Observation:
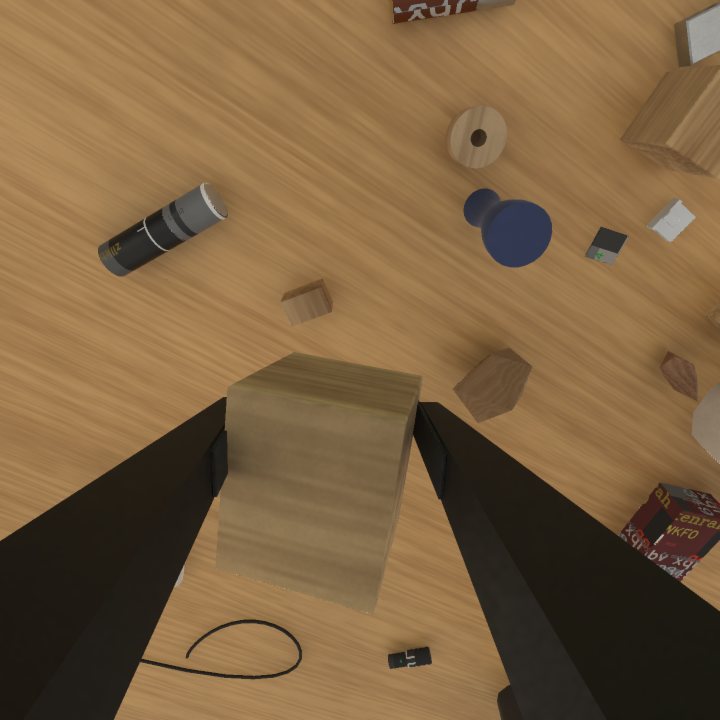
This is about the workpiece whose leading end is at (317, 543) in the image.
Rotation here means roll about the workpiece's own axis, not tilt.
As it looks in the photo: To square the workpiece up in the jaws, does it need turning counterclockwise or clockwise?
Counterclockwise
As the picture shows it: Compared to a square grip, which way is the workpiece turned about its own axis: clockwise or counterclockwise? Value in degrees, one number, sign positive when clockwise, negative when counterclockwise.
16
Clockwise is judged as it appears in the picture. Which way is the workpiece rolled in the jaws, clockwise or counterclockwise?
Clockwise
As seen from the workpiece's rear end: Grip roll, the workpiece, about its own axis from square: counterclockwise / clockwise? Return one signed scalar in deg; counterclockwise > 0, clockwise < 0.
-16
